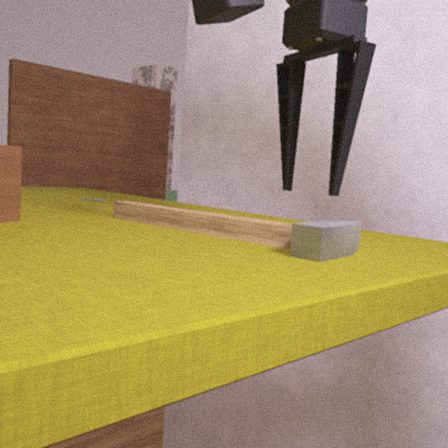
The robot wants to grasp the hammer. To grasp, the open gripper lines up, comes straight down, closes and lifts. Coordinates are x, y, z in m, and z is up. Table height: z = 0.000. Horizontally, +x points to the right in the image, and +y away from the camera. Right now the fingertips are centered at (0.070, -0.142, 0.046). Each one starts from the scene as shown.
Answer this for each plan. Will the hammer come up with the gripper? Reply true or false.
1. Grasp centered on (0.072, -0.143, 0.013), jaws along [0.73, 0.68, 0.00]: true
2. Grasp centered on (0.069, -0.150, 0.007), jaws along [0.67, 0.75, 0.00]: true
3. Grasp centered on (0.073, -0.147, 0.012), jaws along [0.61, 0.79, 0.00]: true
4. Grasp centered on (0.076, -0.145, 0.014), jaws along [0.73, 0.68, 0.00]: true
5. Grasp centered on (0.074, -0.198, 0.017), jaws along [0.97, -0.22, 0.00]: false
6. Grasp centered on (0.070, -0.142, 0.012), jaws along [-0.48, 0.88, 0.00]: false
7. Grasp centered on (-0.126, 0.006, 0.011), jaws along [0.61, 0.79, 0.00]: false
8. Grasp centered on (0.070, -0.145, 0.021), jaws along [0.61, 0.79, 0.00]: false
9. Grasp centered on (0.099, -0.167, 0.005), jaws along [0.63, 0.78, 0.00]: false
